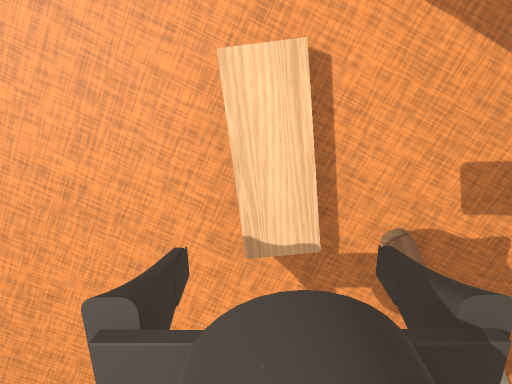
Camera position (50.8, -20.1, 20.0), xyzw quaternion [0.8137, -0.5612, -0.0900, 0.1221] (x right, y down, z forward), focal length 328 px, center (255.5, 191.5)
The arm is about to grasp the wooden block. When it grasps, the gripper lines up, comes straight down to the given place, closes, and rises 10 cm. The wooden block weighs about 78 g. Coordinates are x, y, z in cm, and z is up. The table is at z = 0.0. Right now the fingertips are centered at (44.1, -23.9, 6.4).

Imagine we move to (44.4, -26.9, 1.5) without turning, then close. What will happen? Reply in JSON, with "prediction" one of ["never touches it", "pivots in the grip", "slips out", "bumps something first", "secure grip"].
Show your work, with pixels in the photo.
Open fingertips: (253, 233) and (396, 232)
Their height above the table: 1.5 cm
Way in: a finger hits the wooden block at (252, 251).
Answer: {"prediction": "bumps something first"}
